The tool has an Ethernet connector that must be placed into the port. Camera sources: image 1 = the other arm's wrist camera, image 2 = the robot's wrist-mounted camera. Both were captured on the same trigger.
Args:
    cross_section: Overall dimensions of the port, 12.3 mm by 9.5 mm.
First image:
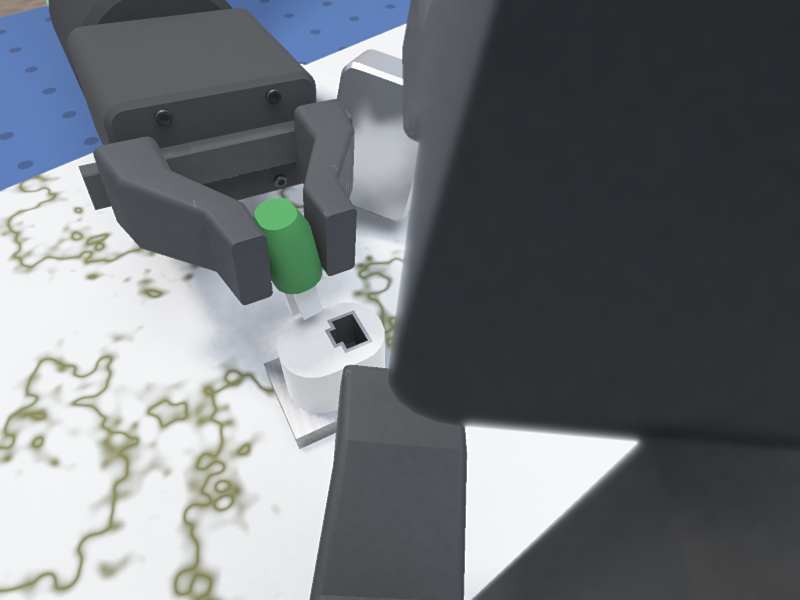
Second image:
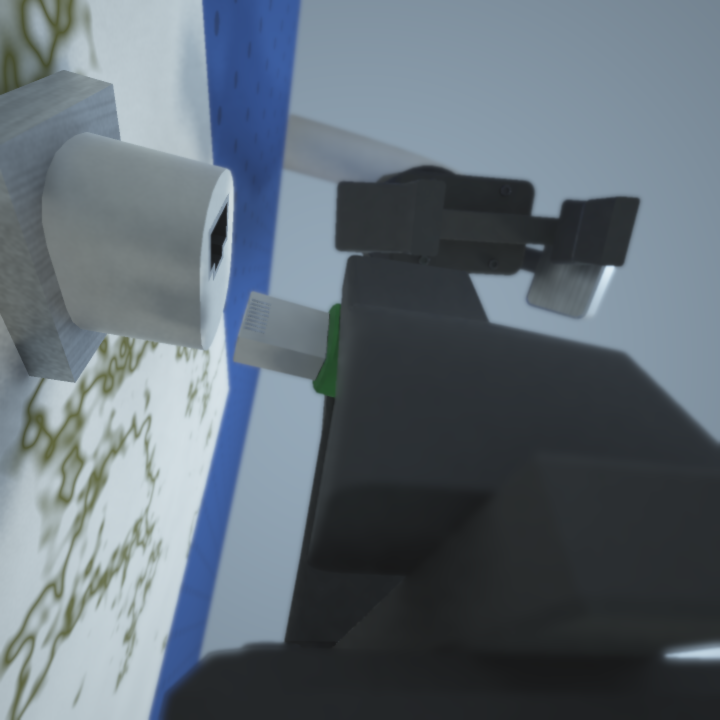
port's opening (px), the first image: (349, 331)
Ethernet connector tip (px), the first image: (306, 303)
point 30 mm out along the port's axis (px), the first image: (343, 265)
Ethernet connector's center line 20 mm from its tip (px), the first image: (291, 261)
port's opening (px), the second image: (218, 235)
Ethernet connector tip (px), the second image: (241, 325)
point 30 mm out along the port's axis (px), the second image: (380, 272)
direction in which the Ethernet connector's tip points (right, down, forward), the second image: [-0.94, -0.24, -0.26]
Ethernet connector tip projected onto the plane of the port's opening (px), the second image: (202, 317)
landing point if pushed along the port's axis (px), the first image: (308, 316)
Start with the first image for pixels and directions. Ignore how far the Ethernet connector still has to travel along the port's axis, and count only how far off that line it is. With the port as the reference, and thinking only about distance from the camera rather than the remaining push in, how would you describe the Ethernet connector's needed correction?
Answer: Closer to the camera
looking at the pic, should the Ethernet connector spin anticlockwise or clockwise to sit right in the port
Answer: clockwise
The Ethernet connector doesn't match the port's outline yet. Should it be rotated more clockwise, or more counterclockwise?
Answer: It should be rotated more clockwise.
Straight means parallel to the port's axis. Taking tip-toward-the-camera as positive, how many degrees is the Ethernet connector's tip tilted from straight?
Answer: -2 degrees
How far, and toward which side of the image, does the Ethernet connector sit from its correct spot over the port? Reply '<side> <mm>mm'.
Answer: left 12mm
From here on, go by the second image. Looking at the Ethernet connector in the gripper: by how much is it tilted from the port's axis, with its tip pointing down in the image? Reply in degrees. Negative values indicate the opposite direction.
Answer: -4
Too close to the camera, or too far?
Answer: Too close.
